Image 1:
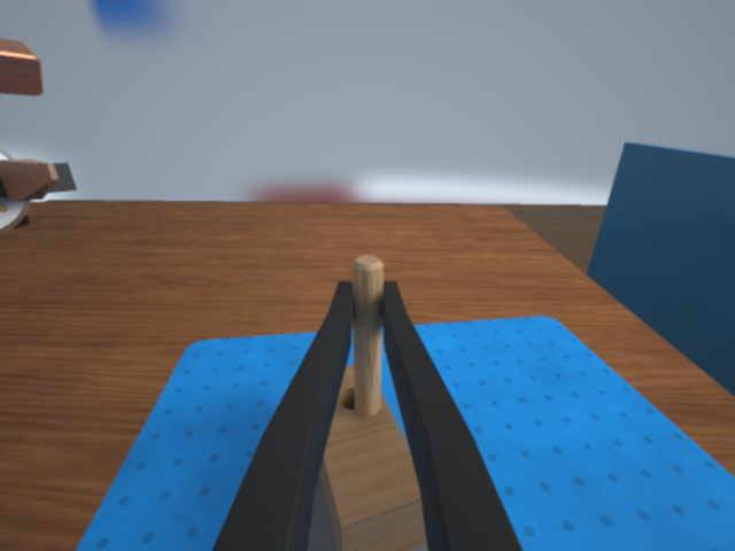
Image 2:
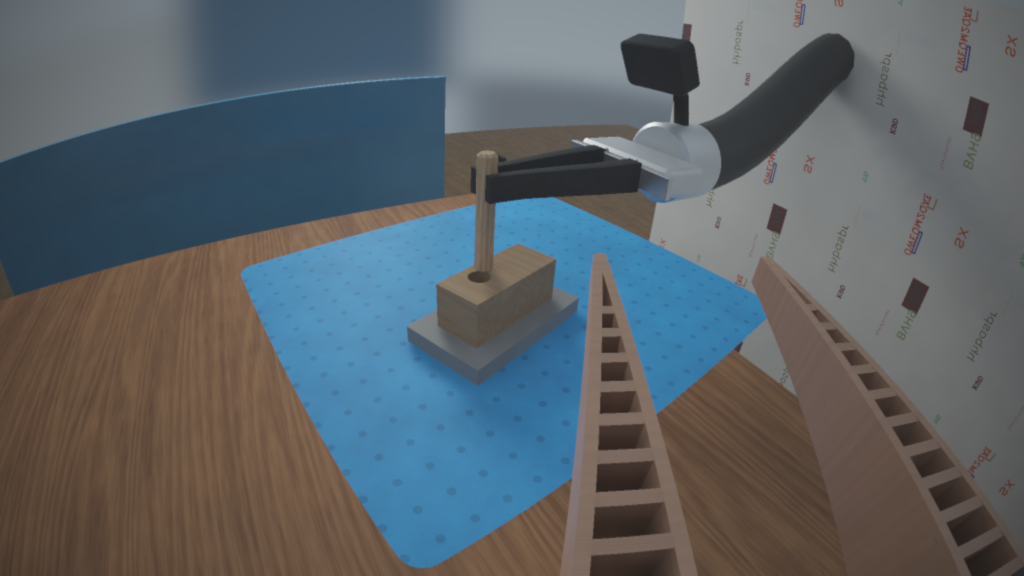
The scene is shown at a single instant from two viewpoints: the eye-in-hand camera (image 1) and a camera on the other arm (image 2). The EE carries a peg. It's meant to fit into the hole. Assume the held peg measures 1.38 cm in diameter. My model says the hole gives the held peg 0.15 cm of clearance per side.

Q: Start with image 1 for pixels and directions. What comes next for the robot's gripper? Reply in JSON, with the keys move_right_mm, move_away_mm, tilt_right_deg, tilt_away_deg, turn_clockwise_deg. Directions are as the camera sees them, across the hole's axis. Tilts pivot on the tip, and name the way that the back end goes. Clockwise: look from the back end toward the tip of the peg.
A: {"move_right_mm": -7.7, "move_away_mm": 8.2, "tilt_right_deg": 0, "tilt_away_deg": 0, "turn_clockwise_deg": 0}
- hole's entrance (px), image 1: (353, 398)
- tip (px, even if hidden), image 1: (367, 409)
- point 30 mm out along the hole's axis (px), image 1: (352, 354)
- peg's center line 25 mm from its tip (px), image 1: (367, 372)
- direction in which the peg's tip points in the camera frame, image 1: [0.00, 0.90, 0.43]
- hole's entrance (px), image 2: (479, 276)
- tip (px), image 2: (483, 269)
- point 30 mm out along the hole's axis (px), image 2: (480, 238)
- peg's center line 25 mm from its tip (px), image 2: (484, 238)
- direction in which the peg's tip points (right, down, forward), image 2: [-0.06, 0.85, 0.52]
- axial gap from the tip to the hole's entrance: 0 mm
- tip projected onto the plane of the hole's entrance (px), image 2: (483, 269)
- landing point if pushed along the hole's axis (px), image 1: (367, 409)
